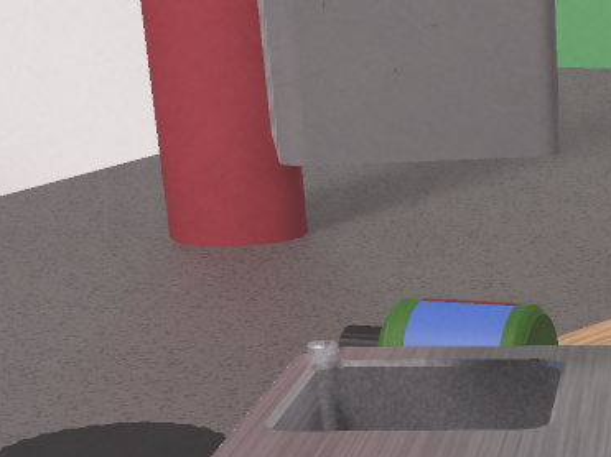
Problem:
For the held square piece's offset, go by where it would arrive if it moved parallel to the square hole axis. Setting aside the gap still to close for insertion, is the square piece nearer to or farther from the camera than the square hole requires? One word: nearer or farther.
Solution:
farther
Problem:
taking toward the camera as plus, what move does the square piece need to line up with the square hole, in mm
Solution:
+3 mm
